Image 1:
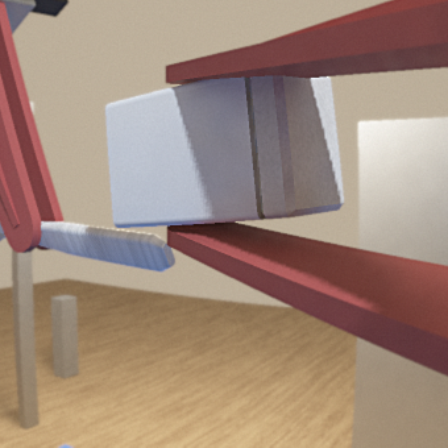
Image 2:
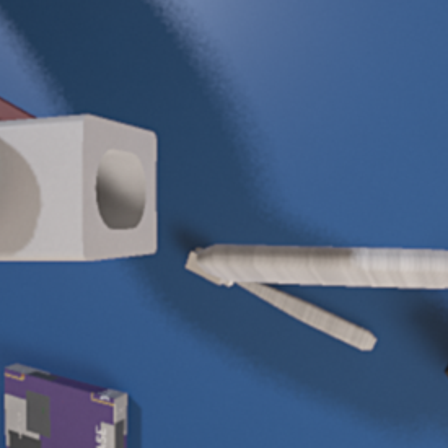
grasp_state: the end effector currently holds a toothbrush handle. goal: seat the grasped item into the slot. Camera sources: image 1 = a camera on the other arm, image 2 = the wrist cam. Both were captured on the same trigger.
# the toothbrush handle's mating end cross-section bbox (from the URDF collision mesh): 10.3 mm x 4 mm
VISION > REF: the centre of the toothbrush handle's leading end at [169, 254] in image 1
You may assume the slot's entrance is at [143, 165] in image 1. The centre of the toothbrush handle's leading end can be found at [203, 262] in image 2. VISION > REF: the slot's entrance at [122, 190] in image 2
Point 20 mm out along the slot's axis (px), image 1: [85, 173]
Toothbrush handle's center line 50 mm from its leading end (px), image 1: [50, 235]
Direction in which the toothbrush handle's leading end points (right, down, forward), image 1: [0.76, -0.05, -0.65]
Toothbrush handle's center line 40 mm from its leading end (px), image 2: [424, 269]
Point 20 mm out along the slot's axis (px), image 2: [243, 186]
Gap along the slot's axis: 6 mm
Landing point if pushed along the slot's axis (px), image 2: [174, 262]
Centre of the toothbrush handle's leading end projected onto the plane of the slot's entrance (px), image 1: [187, 254]
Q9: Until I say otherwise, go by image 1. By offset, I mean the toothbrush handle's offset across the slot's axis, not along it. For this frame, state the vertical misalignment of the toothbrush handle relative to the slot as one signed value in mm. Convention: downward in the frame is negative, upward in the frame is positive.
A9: -21 mm
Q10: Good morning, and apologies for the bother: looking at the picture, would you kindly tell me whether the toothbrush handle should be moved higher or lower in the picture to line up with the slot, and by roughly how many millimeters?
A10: Higher, by 21 mm
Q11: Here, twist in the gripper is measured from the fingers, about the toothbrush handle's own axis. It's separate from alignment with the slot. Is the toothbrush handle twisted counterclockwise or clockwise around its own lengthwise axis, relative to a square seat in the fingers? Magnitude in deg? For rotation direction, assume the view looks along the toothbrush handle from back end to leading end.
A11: Clockwise, 25°
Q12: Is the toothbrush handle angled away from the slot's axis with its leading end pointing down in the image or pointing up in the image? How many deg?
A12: Down, 6°
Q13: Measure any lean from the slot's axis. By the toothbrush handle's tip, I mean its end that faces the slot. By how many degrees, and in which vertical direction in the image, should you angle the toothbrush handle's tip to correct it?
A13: 6° up
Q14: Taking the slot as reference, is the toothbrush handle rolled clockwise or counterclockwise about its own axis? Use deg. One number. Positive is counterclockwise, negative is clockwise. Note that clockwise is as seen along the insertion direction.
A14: -26
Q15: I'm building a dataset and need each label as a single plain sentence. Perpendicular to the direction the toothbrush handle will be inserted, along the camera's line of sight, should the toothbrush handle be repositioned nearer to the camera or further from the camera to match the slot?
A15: It should be repositioned nearer to the camera.
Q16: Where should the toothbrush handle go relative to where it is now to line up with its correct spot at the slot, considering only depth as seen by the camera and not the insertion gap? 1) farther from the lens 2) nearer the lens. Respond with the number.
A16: 2
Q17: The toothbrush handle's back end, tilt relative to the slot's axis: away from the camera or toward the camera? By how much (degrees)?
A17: Away, 2°
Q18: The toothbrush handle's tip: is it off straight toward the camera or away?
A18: Toward, by 2°.
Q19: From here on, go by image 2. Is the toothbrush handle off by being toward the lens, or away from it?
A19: Away from the lens, 21 mm.
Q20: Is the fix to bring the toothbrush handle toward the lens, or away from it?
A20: Toward the lens, 21 mm.
